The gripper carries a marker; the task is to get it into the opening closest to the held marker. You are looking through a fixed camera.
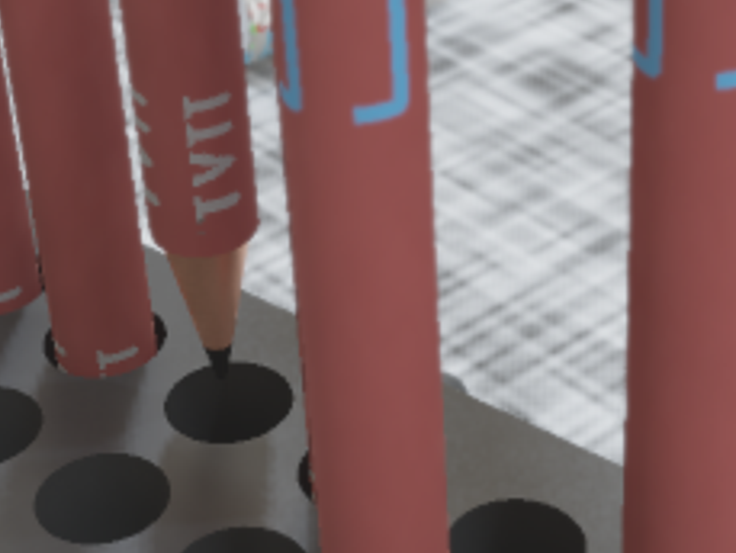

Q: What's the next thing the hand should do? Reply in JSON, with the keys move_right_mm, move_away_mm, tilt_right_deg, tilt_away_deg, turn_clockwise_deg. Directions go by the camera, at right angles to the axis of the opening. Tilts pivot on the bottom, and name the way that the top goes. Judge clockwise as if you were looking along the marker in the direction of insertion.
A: {"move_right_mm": 0.5, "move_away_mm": 0.0, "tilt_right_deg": 0, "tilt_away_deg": 0, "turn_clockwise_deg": 0}
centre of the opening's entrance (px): [228, 401]
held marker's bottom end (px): [221, 376]
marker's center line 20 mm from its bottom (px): [204, 225]
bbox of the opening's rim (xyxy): [164, 361, 293, 443]
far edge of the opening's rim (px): [224, 362]
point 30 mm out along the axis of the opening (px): [202, 173]
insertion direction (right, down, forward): [0.05, 0.83, 0.55]
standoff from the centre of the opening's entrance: 3.7 mm
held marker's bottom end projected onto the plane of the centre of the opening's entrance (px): [224, 402]
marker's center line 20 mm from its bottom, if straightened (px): [203, 224]
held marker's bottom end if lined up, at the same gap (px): [225, 375]
